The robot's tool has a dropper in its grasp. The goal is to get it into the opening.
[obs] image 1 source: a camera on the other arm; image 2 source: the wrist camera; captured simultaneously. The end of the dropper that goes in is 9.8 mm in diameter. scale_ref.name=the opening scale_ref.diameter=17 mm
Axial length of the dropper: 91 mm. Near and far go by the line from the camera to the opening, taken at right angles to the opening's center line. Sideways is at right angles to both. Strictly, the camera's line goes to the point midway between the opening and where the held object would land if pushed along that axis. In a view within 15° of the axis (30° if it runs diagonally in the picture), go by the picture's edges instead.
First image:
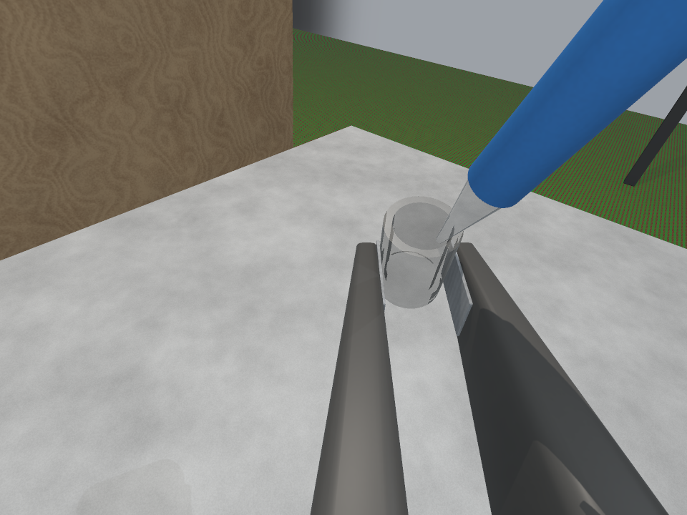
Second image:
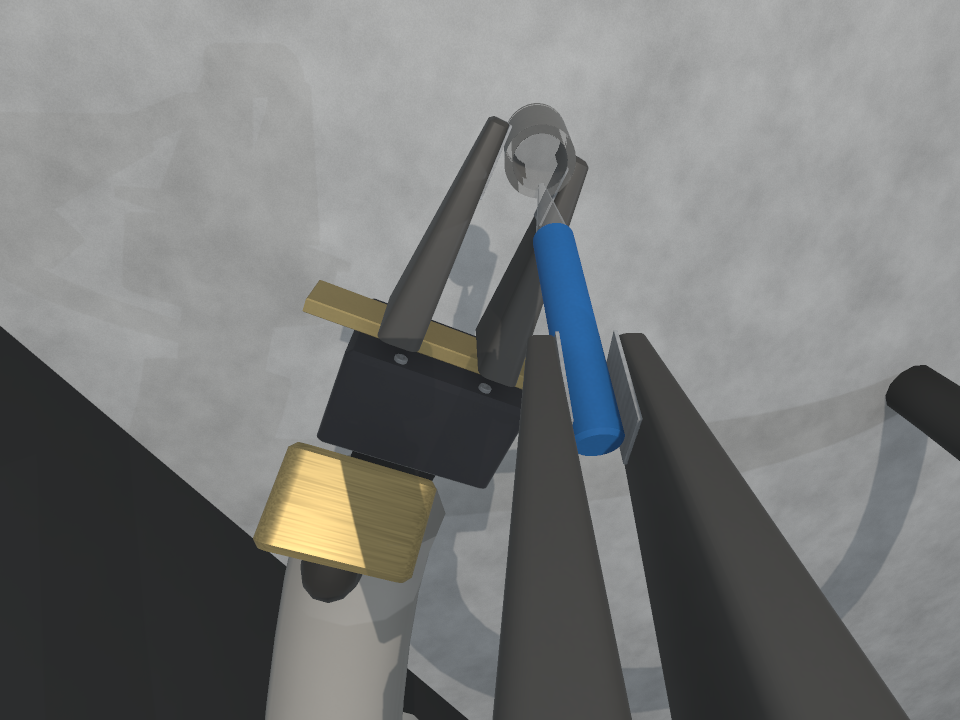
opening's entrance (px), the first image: (423, 224)
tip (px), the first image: (439, 240)
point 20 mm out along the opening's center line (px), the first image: (438, 168)
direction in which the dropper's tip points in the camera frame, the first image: [-0.18, 0.38, 0.91]
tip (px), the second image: (541, 185)
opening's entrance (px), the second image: (540, 163)
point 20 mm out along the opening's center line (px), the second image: (544, 185)
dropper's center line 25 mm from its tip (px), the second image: (552, 237)
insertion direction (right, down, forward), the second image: [0.03, -0.63, 0.78]
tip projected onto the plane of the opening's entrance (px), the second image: (541, 184)
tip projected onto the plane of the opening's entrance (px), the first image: (438, 241)

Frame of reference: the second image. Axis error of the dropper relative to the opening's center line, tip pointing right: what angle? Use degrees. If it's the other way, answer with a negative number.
-1

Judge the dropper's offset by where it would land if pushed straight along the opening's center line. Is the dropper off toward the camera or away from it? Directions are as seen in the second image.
away

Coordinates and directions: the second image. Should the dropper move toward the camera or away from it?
toward

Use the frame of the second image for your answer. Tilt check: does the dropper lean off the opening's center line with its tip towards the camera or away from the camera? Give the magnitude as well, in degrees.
15° towards

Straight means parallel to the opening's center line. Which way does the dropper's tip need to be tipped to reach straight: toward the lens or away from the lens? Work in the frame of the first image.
Toward the lens, by 7°.

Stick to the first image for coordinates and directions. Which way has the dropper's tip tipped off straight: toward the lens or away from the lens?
Away from the lens, by 7°.
